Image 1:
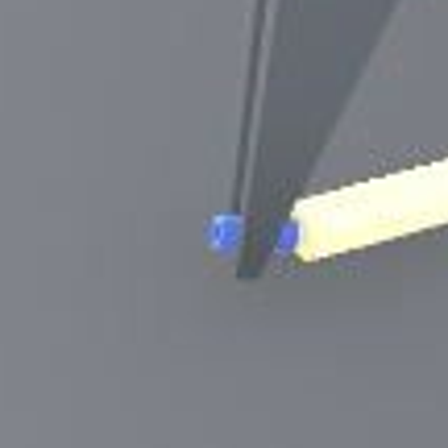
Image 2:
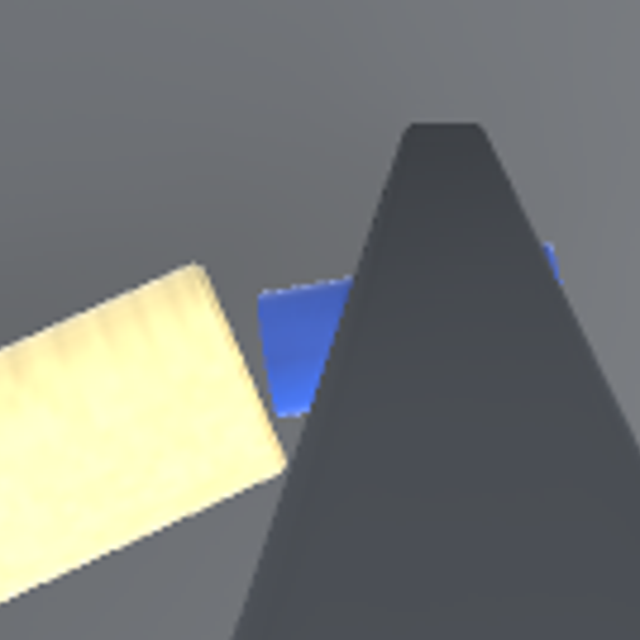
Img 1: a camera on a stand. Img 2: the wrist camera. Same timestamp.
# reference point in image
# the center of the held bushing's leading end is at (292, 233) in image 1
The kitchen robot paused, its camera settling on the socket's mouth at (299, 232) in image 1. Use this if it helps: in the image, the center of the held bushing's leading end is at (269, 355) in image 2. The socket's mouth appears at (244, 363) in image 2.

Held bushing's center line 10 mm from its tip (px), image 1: (245, 232)
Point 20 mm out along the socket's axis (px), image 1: (208, 257)
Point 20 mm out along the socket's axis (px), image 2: (578, 211)
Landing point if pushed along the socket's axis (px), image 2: (245, 366)
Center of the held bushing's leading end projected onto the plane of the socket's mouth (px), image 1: (299, 231)

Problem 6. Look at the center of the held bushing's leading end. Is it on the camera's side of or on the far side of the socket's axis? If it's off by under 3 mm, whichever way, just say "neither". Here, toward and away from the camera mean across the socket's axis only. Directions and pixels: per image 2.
neither

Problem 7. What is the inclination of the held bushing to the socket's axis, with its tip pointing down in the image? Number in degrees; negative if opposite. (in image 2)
-14

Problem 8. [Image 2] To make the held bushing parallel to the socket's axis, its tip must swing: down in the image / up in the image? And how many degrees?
14° down

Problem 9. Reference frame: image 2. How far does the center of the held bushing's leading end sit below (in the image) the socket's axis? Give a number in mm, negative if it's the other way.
0

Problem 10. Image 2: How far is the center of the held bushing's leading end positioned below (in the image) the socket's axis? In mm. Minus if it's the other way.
0

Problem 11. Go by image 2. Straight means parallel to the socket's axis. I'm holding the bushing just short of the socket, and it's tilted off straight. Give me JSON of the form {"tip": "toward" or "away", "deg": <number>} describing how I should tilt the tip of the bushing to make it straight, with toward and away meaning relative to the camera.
{"tip": "toward", "deg": 6}

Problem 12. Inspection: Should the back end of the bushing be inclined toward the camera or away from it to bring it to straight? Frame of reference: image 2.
The back end should be inclined 6° away from the camera.
